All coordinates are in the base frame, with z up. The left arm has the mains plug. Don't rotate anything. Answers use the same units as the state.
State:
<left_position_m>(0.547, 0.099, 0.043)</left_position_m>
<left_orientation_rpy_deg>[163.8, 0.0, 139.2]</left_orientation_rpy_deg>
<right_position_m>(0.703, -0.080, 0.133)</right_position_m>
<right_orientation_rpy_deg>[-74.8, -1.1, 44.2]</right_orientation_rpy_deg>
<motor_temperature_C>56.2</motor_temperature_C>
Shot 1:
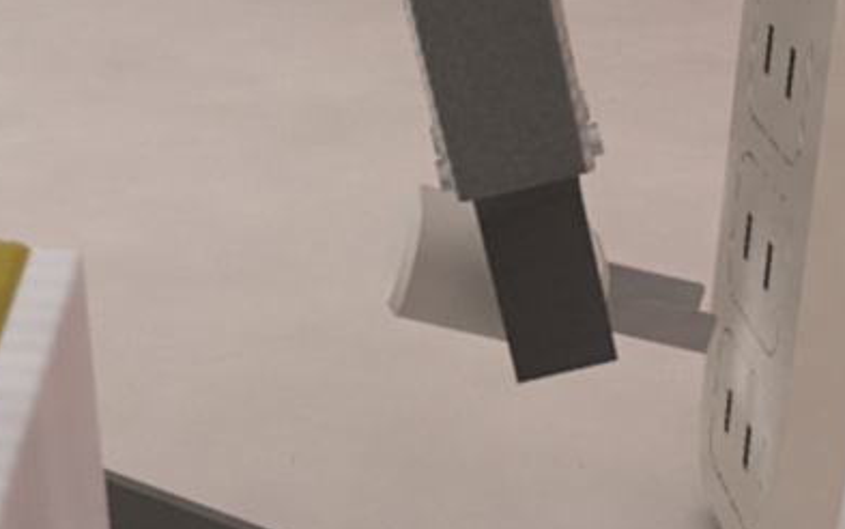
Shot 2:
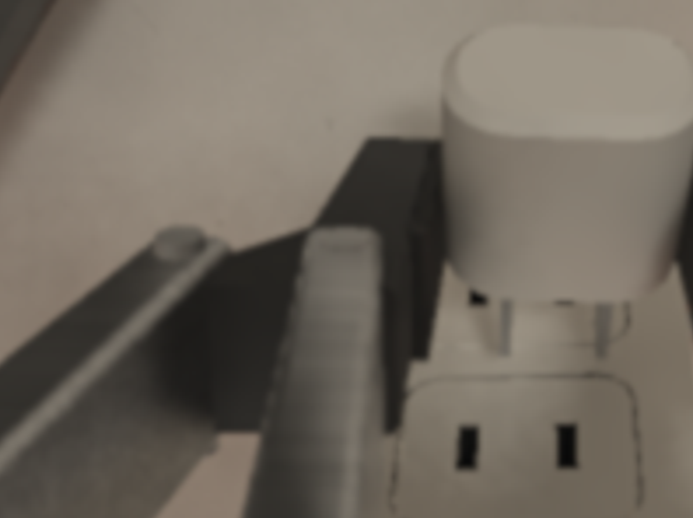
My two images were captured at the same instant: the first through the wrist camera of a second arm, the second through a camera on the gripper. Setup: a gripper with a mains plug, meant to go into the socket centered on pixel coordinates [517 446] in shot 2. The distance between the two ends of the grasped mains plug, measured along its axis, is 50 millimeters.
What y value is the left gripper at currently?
0.099 m
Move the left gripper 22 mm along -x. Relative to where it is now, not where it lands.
(-0.022, 0.000, 0.000)
